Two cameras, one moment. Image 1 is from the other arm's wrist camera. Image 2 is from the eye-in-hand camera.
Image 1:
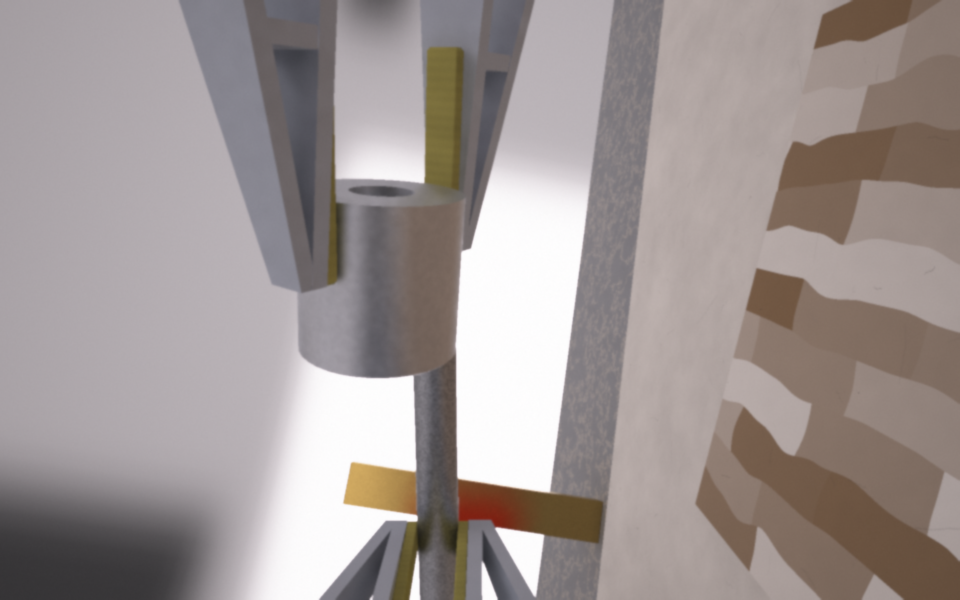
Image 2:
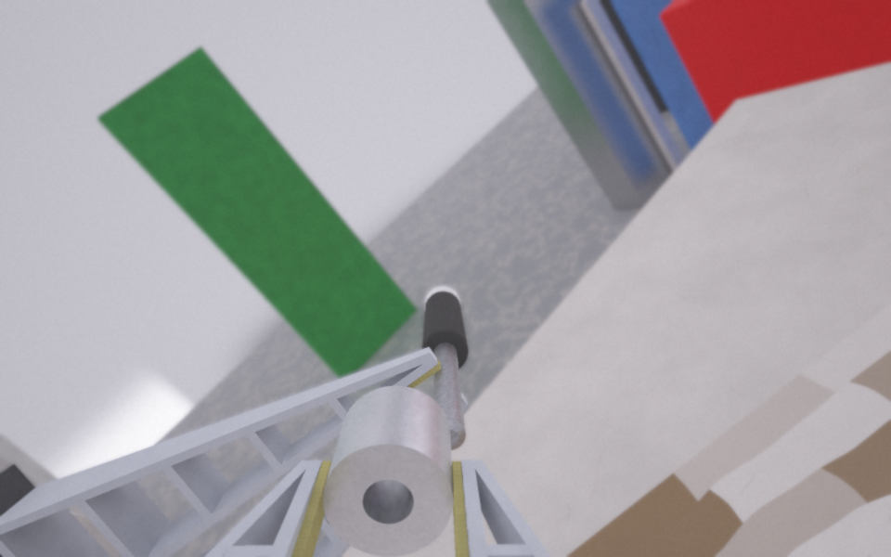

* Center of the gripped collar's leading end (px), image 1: x=378, y=346
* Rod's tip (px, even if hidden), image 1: x=434, y=335
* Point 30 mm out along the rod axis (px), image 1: x=429, y=120
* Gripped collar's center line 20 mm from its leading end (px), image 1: x=381, y=197
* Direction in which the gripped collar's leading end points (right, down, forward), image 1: [-0.07, 0.95, 0.31]
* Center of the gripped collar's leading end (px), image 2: x=396, y=434
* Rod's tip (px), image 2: x=449, y=438
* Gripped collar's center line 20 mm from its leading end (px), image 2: x=388, y=499
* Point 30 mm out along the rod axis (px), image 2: x=454, y=530
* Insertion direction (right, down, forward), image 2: [-0.02, -0.19, 0.98]
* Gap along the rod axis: 0.9 mm
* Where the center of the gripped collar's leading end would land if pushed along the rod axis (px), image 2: x=396, y=432
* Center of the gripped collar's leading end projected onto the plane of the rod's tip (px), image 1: x=378, y=353

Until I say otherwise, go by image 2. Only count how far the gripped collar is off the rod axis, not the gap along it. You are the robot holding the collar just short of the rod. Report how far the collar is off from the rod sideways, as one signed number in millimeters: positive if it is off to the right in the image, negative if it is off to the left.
-10.3 mm

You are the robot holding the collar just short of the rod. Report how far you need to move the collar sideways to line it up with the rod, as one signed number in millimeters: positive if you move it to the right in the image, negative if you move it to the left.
+10.3 mm

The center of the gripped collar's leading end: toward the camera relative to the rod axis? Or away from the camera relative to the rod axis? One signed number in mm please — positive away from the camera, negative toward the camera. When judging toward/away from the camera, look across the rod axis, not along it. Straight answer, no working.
-0.8

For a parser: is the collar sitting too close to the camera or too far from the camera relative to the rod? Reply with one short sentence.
It is too close to the camera.

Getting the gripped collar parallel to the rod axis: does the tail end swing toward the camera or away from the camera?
Toward

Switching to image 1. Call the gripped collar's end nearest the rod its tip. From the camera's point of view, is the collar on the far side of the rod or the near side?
The near side

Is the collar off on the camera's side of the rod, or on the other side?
the camera's side
